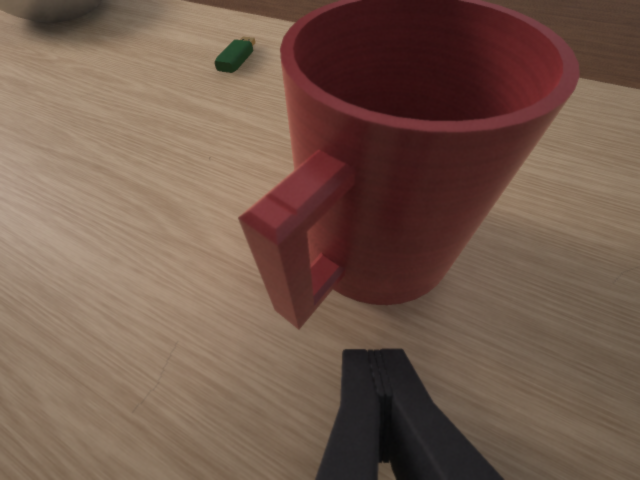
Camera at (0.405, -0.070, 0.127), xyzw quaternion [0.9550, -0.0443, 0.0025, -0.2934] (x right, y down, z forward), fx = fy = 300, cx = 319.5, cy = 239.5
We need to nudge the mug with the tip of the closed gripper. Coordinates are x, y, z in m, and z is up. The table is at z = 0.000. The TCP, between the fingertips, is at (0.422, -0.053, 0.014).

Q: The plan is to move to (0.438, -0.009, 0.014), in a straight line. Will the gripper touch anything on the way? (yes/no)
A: yes
